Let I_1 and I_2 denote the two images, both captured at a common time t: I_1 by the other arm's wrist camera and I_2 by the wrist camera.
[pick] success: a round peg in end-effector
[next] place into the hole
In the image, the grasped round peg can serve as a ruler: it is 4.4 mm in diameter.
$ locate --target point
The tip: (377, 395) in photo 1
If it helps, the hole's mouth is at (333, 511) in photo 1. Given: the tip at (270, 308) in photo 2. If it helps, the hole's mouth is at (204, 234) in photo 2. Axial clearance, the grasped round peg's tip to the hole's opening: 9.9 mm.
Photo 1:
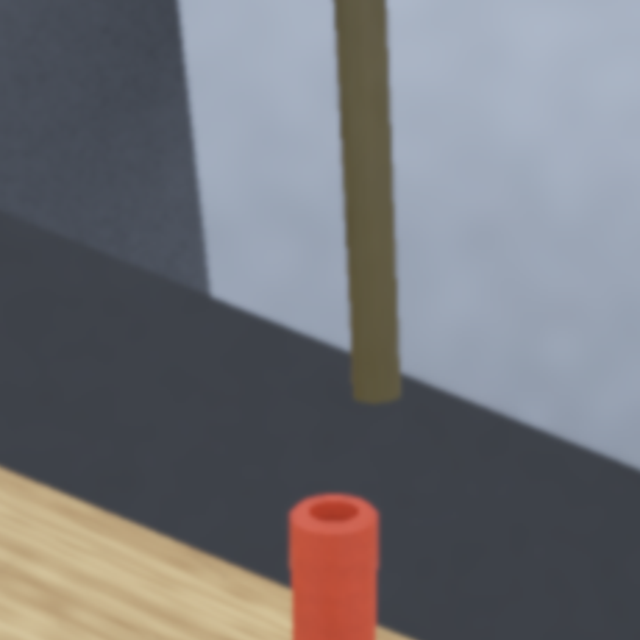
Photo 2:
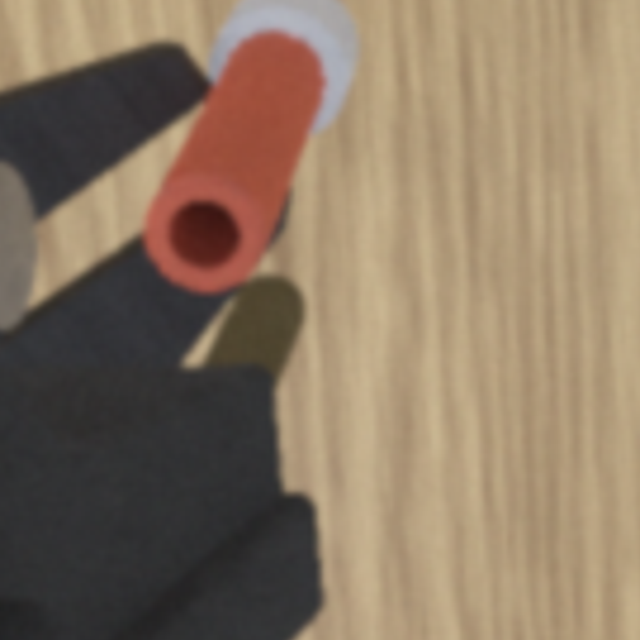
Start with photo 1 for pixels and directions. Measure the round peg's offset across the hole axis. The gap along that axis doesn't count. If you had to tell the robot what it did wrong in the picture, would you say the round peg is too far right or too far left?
I'd say it's too far right.
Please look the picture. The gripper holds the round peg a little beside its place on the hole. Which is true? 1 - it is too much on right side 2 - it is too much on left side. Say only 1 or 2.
1
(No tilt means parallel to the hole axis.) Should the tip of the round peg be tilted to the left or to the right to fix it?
The tip should be tilted to the left.
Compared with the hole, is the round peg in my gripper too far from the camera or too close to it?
It's too far from the camera.
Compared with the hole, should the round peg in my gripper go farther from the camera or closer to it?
It should go closer to the camera.
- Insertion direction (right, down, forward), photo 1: [0.00, 0.89, 0.46]
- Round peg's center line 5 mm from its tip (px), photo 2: (257, 336)
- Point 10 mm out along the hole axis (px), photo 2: (177, 292)
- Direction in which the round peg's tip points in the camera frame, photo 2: [0.21, -0.17, 0.96]
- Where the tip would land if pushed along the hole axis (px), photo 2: (291, 250)
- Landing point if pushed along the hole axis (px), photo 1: (375, 493)
